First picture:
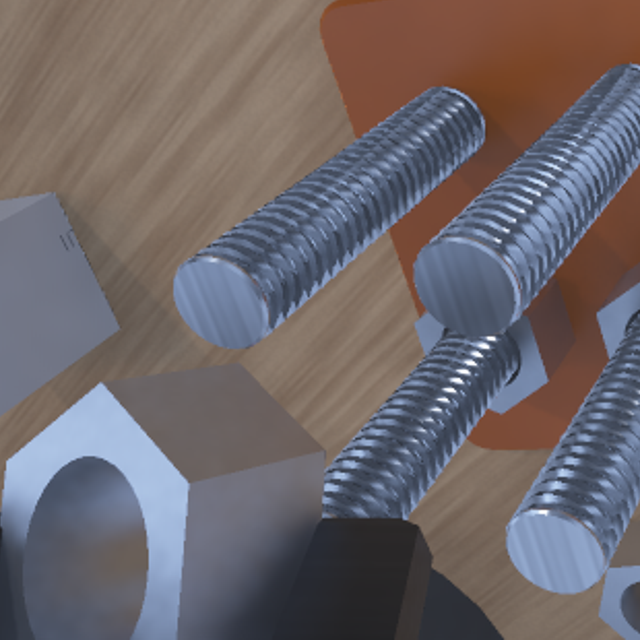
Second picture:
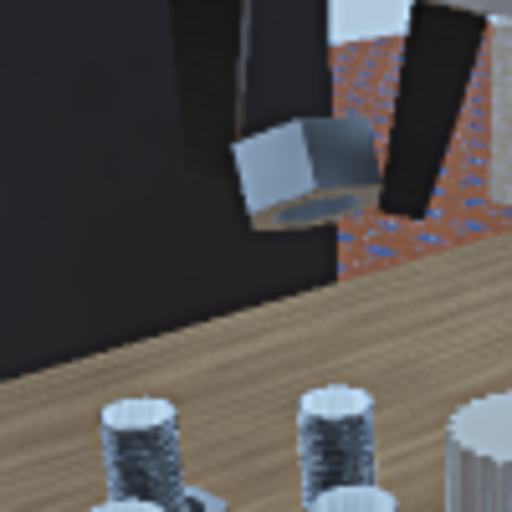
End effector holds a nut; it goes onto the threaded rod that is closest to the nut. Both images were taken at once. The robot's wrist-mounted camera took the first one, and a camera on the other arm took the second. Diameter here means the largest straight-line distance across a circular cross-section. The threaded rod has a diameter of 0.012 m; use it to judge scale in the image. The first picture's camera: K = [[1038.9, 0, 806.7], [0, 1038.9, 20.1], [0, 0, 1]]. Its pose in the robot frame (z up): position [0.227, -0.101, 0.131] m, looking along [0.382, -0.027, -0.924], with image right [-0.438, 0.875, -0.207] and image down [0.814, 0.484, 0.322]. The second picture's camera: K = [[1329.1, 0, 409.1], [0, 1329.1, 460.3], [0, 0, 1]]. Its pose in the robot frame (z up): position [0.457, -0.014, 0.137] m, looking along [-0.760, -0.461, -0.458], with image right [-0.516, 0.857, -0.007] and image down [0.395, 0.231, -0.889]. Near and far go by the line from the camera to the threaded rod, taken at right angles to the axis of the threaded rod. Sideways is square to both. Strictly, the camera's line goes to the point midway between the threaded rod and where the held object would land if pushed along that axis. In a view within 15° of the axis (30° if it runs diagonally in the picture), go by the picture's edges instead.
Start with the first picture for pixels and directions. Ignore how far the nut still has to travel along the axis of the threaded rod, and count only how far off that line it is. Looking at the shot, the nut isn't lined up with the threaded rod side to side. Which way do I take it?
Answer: Right
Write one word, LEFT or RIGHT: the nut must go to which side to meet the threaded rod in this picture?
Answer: RIGHT
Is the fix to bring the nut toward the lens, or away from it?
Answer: Toward the lens, 1 mm.
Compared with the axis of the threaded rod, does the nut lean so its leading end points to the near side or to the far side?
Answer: Far side
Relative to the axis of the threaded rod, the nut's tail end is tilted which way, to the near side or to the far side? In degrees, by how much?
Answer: 11 degrees to the near side
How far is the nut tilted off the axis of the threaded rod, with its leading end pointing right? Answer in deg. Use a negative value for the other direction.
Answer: 29
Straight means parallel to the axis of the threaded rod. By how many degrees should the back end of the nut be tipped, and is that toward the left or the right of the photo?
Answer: 29°, toward the right.
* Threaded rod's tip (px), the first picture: [464, 290]
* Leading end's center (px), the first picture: [230, 521]
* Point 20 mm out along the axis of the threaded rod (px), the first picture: [339, 428]
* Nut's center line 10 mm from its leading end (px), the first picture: [86, 563]
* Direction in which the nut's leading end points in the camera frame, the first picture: [0.43, 0.16, 0.89]
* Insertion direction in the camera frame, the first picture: [0.21, -0.32, 0.92]
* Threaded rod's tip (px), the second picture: [335, 401]
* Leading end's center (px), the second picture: [317, 209]
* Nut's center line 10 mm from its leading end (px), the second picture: [301, 142]
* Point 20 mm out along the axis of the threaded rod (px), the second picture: [331, 277]
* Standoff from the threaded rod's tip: 30 mm
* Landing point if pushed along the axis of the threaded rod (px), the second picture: [325, 401]
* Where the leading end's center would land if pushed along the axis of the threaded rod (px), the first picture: [449, 288]
